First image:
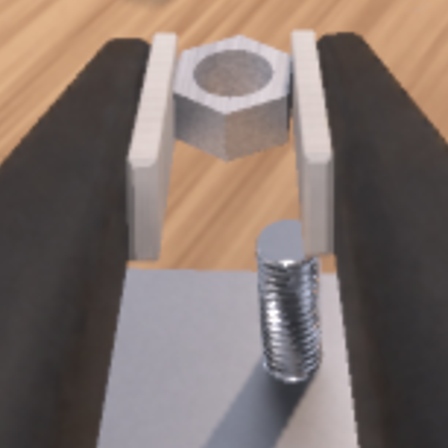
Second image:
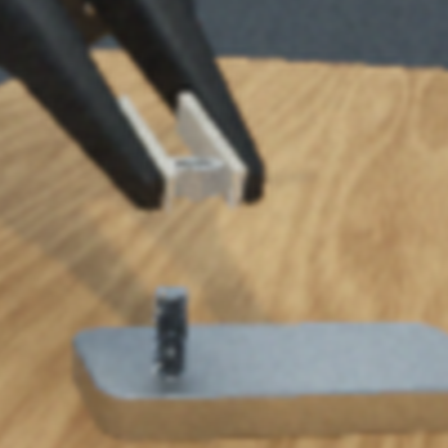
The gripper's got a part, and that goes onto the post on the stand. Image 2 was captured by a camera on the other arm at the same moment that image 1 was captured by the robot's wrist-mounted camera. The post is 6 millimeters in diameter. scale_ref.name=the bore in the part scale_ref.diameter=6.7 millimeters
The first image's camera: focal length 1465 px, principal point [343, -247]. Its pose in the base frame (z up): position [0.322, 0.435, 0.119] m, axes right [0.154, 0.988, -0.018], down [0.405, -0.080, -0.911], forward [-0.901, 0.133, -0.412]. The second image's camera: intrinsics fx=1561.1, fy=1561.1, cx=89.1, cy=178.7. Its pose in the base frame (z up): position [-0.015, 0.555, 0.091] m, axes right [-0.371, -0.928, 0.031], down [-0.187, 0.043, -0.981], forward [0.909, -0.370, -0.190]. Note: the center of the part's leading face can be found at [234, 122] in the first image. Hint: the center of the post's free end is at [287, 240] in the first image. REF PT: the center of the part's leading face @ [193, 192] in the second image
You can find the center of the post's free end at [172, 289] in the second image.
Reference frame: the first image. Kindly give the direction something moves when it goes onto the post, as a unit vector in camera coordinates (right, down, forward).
[0.02, 0.91, 0.41]
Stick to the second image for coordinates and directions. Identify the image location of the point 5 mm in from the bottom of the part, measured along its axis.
[193, 163]
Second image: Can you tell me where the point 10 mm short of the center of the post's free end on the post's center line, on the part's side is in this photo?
[175, 232]
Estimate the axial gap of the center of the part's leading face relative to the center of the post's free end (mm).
16.2 mm
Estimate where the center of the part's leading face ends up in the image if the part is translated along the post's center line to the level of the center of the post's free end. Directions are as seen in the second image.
[189, 284]
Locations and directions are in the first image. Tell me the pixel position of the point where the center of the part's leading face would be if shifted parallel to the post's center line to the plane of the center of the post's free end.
[243, 266]
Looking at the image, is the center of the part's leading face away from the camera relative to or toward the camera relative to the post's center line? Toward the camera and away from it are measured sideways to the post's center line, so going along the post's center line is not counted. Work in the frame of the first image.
Toward
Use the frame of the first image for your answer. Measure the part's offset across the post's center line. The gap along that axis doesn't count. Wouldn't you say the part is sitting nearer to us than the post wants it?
Yes
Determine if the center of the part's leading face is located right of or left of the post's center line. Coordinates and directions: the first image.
Left
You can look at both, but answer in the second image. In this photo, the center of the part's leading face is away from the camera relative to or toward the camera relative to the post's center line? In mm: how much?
Away, 4.3 mm
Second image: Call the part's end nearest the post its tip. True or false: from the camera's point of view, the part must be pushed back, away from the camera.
False
